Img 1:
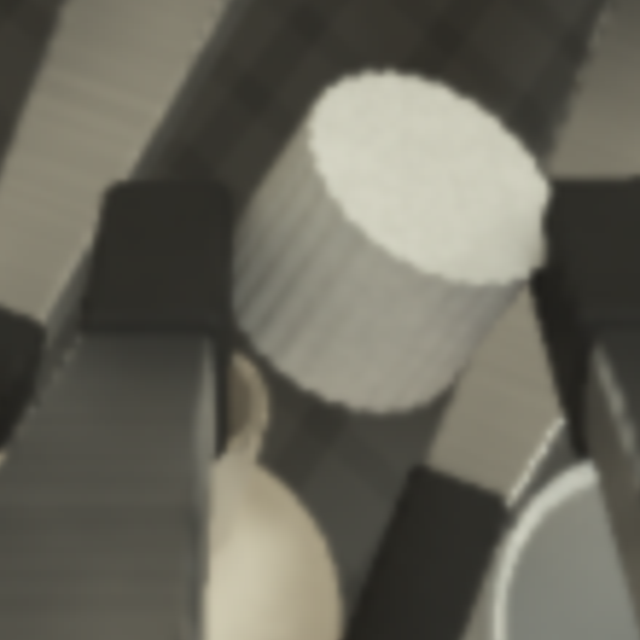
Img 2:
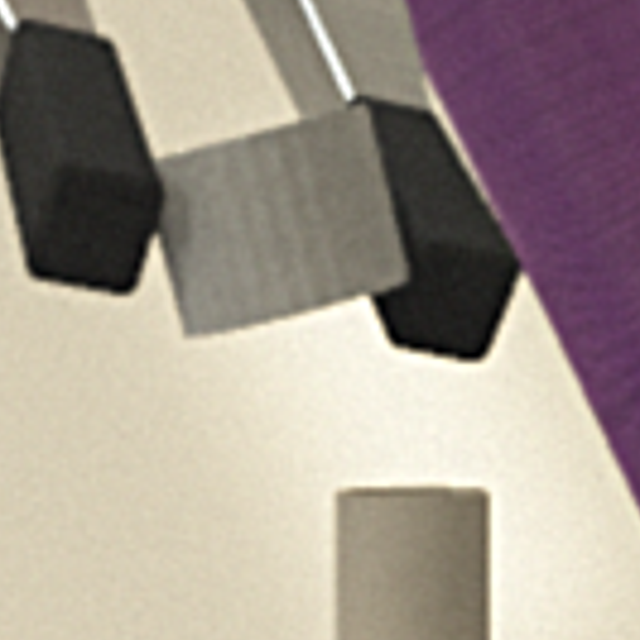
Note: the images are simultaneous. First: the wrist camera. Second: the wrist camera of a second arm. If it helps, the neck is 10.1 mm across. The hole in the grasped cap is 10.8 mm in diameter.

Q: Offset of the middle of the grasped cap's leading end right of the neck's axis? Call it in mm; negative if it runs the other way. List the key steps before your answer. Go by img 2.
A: Leading end at (296,307), neck at (412,490)
Gap along the axis ≈ 11.8 mm
Pushed straight on, it lands at (298,491)
Its miss has a component of 114.2 px left
Scale that way ≈ 15.5 px/mm
Offset = 114.2 / 15.5 = 7.4 mm
Final answer: -7.4

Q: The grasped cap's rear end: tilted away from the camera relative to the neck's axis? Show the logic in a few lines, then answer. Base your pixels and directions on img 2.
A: If it were straight, the grasped cap would be seen about 91° from end-on
It's seen about 86° from end-on
Its rear end leans 91 - 86 = 5° towards the camera, so its leading end points away from the camera
Final answer: No

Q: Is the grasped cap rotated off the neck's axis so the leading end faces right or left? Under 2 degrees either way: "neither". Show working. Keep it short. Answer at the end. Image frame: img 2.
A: Leading end at (296,307)
10 mm back along its center line: (256,152)
If it were straight, that would be at (294,147)
The difference has a component of 38.3 px left
At about 15.89 px/mm, that's 38.3 / 15.89 = 2.4 mm
Its rear end leans asin(2.4 / 10) = 14° that way, so its leading end points right
Final answer: Right
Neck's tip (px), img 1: (184,394)
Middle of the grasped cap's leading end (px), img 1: (341,305)
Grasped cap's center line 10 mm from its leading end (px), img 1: (423,190)
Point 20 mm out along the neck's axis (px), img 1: (242,158)
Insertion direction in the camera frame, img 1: [-0.16, 0.67, 0.73]
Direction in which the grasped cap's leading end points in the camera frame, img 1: [-0.40, 0.62, 0.68]
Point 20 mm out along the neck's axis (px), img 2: (411,174)
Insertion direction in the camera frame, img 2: [0.01, 0.99, 0.17]
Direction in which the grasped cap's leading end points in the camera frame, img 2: [0.25, 0.94, 0.24]
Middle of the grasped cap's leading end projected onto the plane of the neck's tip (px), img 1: (301,438)
